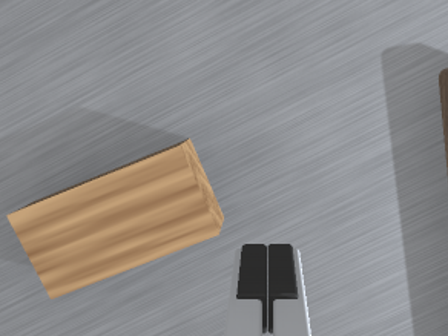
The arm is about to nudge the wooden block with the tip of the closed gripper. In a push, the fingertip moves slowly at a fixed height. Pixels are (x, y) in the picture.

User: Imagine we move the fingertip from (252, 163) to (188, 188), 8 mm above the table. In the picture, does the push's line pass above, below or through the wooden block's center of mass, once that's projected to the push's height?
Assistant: Through it

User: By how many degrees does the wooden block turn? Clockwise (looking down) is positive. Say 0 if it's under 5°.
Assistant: 0
